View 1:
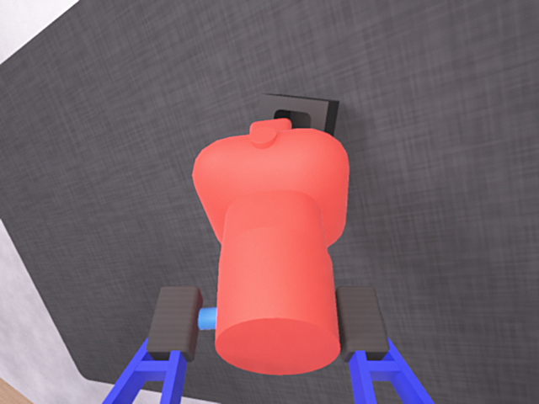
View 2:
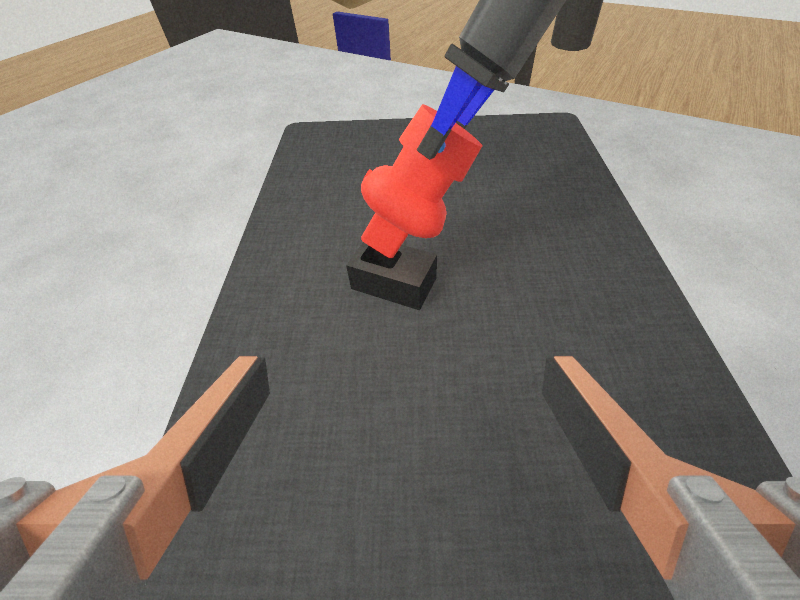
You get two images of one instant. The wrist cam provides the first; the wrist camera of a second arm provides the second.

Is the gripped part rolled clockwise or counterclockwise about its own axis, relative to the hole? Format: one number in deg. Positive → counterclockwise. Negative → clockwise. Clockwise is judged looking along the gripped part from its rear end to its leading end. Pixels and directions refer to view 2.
8

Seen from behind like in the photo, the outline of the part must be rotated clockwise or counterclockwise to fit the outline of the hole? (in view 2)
clockwise

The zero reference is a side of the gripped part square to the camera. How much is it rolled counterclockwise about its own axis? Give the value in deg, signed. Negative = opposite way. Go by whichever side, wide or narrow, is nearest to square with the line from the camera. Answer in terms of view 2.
0

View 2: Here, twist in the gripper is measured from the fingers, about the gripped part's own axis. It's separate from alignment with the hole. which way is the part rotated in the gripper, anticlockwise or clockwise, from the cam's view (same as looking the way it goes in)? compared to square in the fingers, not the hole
anticlockwise

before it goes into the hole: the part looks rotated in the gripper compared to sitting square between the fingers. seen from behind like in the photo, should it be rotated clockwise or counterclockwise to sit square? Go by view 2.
clockwise

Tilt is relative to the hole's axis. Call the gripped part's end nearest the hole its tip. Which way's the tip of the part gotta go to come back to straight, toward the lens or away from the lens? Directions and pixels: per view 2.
Away

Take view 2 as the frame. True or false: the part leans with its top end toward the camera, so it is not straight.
False

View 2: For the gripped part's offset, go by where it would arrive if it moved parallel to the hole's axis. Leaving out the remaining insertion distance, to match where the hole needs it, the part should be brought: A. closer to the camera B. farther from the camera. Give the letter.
B

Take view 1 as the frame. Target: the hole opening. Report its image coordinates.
(289, 139)

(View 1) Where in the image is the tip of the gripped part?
(273, 143)

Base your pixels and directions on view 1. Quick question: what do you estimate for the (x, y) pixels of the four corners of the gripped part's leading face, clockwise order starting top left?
(250, 122), (289, 117), (294, 162), (259, 166)

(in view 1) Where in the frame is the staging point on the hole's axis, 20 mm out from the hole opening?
(274, 144)

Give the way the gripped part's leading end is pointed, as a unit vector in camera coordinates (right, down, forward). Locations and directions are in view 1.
[0.00, -0.73, 0.68]

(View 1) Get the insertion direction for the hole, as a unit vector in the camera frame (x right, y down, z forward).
[0.40, -0.32, 0.86]

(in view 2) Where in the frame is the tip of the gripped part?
(378, 244)

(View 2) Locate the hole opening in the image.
(381, 255)

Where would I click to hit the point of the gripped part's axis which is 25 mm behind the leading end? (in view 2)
(396, 216)

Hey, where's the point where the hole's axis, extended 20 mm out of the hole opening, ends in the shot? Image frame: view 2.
(378, 234)

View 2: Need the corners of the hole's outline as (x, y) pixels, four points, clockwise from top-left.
(370, 243), (403, 252), (392, 269), (358, 259)

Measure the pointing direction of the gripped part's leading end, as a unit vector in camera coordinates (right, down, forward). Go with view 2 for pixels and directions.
[-0.51, 0.70, 0.51]

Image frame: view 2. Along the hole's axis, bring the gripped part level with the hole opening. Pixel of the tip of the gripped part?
(380, 258)

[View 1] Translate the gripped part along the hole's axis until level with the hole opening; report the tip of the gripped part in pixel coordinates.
(284, 140)
